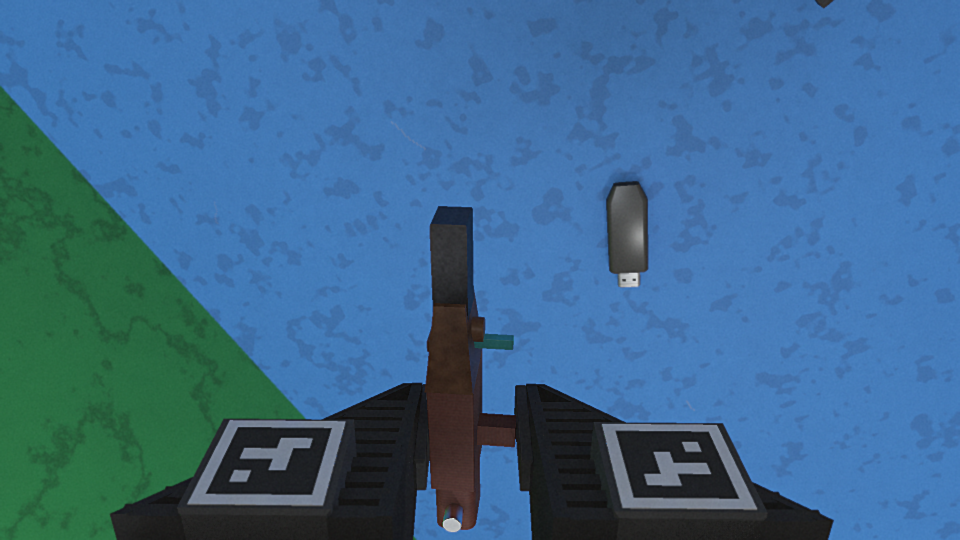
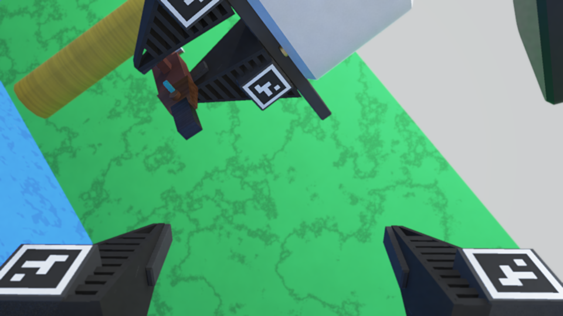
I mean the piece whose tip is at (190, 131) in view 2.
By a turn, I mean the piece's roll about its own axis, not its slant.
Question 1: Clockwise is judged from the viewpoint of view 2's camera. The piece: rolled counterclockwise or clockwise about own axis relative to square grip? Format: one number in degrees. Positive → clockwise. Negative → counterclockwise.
6
